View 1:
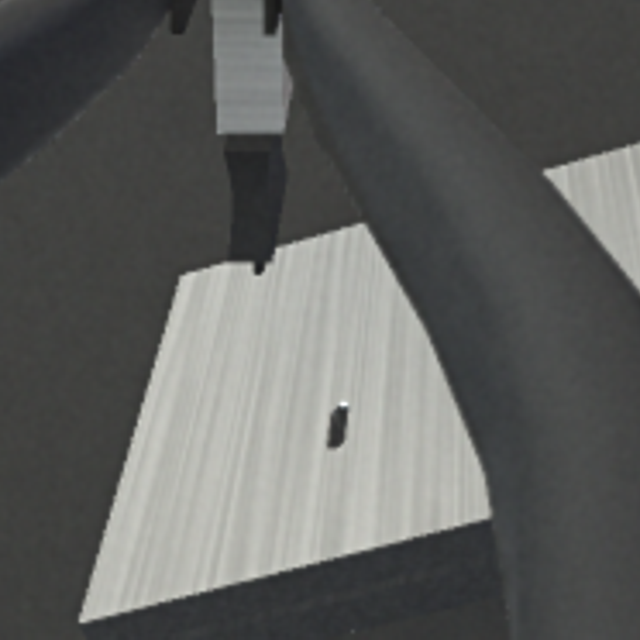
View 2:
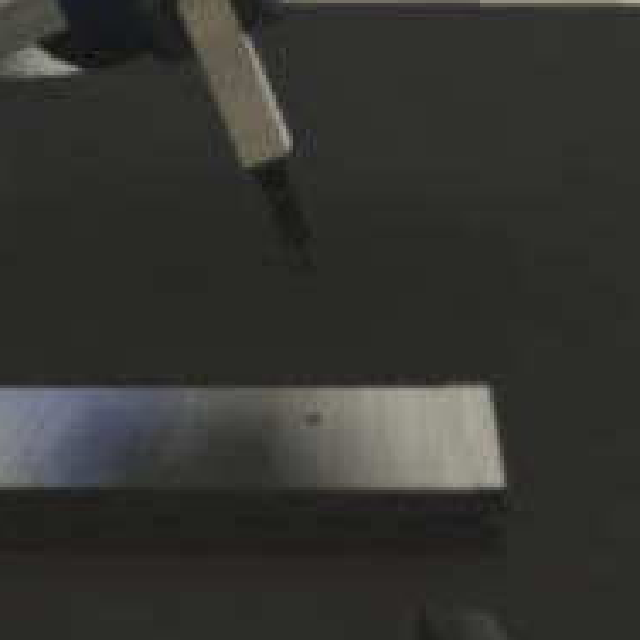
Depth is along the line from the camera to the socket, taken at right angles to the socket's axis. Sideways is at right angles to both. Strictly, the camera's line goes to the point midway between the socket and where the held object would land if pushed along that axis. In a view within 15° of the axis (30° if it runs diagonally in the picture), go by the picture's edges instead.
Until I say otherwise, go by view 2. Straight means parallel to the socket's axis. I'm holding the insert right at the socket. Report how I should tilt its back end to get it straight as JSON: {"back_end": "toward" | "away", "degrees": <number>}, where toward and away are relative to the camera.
{"back_end": "away", "degrees": 3}

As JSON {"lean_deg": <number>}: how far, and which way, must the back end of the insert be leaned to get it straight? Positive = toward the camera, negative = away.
{"lean_deg": -3}

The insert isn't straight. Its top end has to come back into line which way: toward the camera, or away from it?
away

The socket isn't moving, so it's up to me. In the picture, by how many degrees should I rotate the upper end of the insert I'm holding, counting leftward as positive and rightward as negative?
-20°
